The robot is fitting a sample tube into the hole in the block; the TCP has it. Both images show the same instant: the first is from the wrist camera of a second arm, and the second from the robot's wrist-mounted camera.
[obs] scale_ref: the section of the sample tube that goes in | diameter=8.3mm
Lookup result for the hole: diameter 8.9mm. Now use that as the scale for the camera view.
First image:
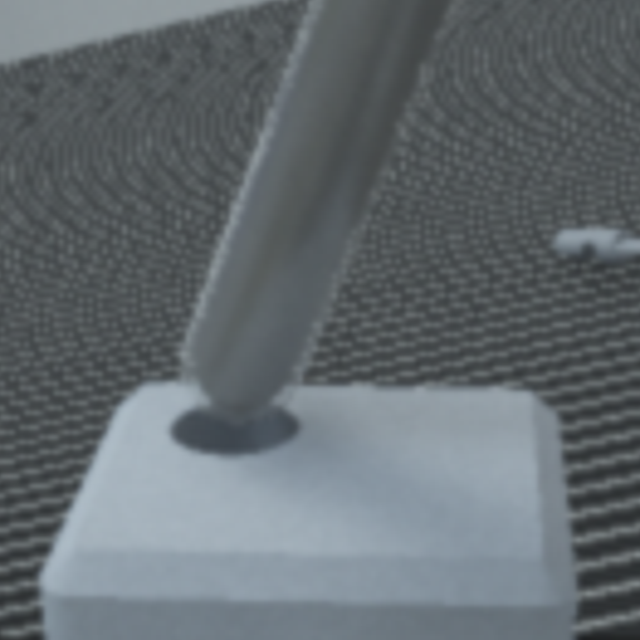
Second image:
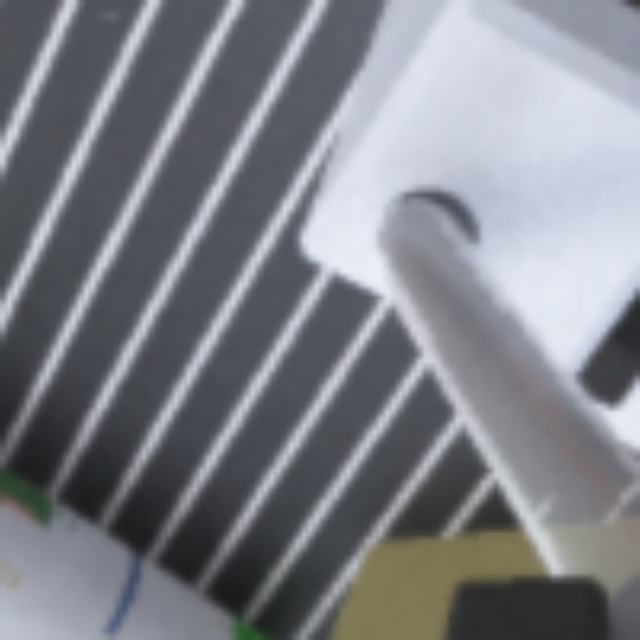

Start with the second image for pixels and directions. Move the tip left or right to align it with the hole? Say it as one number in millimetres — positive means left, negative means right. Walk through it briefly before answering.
Tip at (407, 234), hole at (429, 231)
Gap along the axis ≈ 0.6 mm
Pushed straight in, it lands at (407, 231)
Its miss has a component of 21.4 px left
Scale that way ≈ 11.27 px/mm
Offset = 21.4 / 11.27 = 1.9 mm
Answer: -1.9
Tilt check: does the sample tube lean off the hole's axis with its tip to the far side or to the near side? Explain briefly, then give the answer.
Tip at (407, 234)
50 mm back along its center line: (538, 429)
If it were straight, that would be at (306, 592)
The difference has a component of 177.2 px to the near side
At about 11.52 px/mm, that's 177.2 / 11.52 = 15.4 mm
Its back end leans asin(15.4 / 50) = 18° that way, so its tip points to the far side
Answer: far side
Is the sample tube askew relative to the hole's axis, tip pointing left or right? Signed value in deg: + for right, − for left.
-14
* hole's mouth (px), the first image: (234, 427)
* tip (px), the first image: (223, 409)
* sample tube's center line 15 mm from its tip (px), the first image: (293, 232)
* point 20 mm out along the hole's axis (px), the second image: (397, 354)
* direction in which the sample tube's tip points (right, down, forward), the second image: [-0.33, -0.25, 0.91]
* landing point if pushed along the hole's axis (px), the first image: (223, 416)
